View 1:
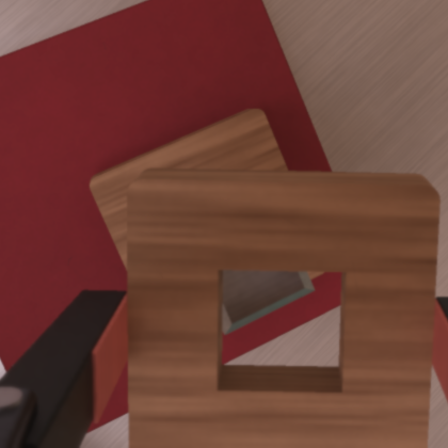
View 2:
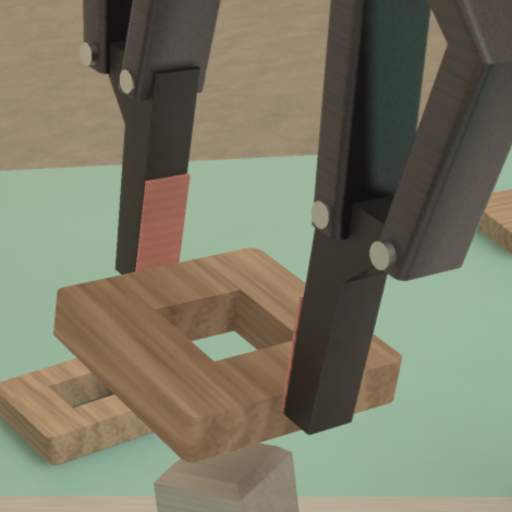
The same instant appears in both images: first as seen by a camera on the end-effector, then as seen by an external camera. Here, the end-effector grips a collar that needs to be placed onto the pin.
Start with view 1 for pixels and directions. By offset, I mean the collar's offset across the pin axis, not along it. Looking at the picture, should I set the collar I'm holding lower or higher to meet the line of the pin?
higher

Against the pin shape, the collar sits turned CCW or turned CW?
CW

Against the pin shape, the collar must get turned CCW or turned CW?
CCW

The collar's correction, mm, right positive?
-1 mm

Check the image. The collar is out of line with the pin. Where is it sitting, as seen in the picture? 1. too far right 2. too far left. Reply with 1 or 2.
1

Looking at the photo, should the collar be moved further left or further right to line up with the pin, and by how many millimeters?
Further left, 1 mm

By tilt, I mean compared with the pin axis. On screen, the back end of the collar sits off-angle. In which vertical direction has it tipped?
Down

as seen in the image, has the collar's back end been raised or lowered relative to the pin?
it's been lowered.

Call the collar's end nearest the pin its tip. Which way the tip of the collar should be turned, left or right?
It should be turned to the left.
